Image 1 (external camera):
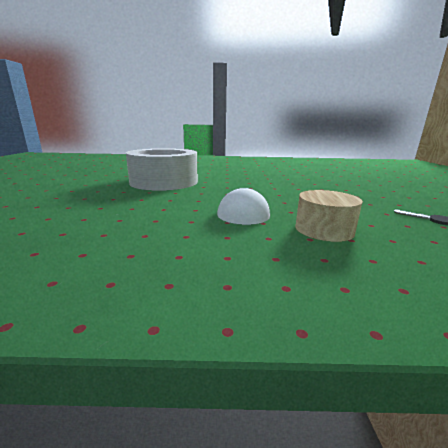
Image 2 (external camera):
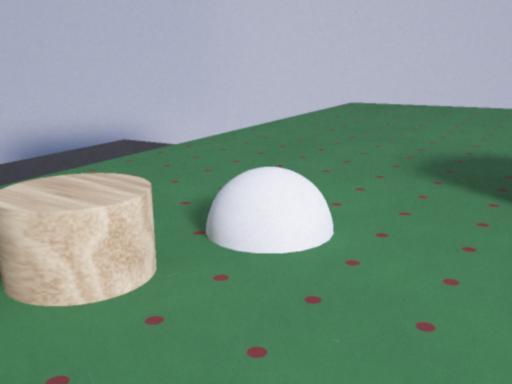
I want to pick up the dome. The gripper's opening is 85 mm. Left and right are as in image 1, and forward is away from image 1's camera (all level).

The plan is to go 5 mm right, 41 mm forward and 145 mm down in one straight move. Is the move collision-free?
Yes
